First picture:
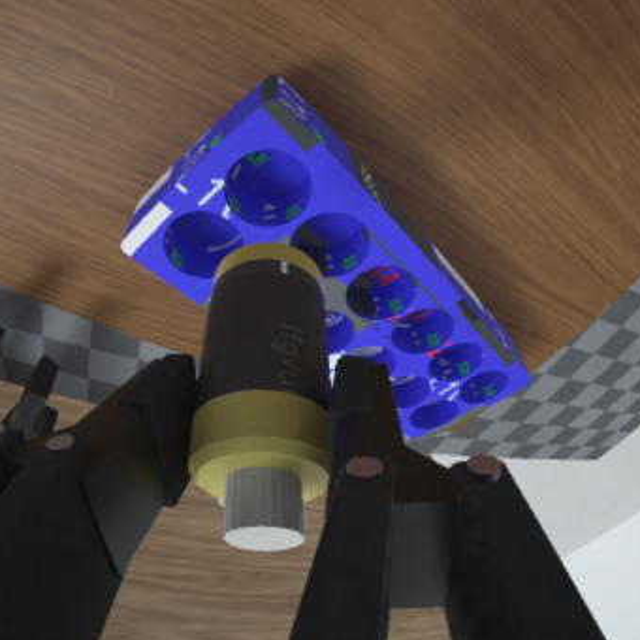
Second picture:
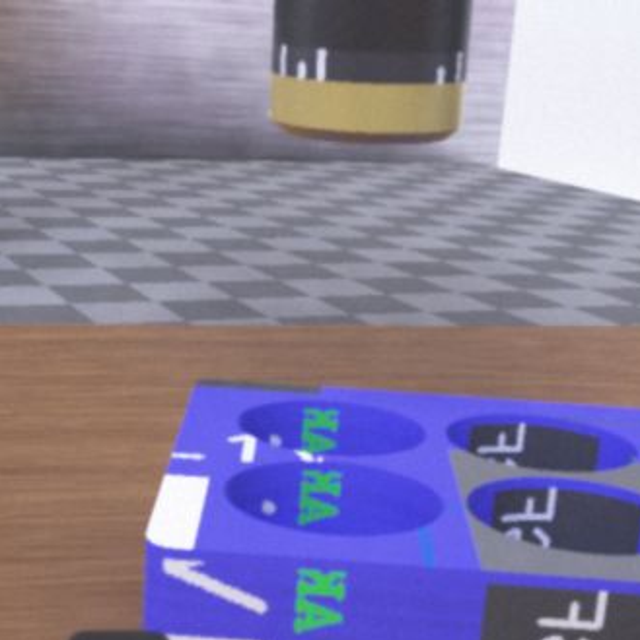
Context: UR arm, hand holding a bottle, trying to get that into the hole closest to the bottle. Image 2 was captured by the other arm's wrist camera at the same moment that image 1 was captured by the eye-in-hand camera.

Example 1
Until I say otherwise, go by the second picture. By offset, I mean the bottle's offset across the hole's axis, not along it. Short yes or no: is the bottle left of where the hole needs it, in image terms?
No

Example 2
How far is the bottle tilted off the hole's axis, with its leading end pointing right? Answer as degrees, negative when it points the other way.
1

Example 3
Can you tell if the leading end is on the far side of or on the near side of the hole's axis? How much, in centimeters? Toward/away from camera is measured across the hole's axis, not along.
Near side, 0.07 cm

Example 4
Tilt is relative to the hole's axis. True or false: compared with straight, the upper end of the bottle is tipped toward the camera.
True
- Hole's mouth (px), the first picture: (267, 189)
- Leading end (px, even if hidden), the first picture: (268, 281)
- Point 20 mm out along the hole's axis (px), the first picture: (267, 220)
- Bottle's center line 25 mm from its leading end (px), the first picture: (265, 349)
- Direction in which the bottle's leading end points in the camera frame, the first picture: [-0.13, -0.69, 0.72]
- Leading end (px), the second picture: (364, 132)
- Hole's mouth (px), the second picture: (331, 426)
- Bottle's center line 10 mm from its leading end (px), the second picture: (368, 67)
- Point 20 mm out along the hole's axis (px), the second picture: (341, 311)
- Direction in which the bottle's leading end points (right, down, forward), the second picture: [-0.03, 0.93, 0.35]
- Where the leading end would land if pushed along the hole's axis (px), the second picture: (339, 428)
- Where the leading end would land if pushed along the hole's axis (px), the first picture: (269, 193)
